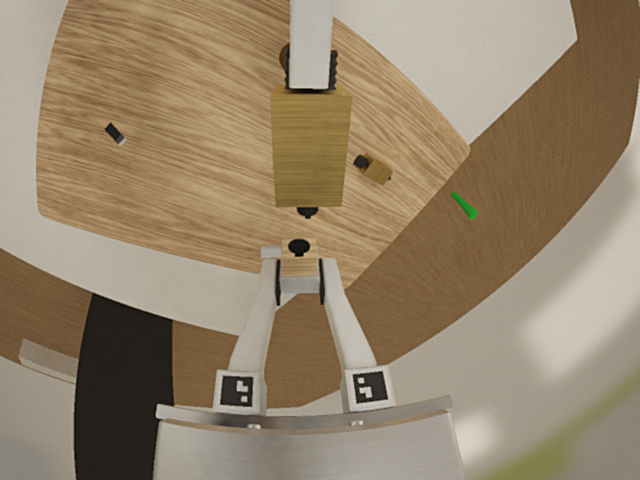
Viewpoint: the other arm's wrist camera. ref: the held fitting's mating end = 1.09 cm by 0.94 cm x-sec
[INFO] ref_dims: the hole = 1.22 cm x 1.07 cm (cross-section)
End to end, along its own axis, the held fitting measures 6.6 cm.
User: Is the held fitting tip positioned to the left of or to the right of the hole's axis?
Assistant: right
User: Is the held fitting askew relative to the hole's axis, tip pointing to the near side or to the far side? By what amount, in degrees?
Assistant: 2 deg to the near side
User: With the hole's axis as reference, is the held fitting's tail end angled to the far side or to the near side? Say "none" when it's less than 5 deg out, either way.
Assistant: none
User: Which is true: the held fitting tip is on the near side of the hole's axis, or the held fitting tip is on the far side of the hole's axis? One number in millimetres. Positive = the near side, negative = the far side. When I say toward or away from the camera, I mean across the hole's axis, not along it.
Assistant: 1.8
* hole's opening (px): (299, 246)
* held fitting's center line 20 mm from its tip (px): (308, 168)
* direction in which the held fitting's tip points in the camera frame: [-0.04, 0.75, 0.66]
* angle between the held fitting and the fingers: 4 deg
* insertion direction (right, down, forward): [-0.04, 0.73, 0.69]
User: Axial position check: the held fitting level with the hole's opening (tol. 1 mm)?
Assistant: no
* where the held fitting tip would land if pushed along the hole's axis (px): (306, 248)
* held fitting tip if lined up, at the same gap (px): (298, 208)
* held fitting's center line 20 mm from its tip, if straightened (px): (308, 169)
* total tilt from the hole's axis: 2 deg
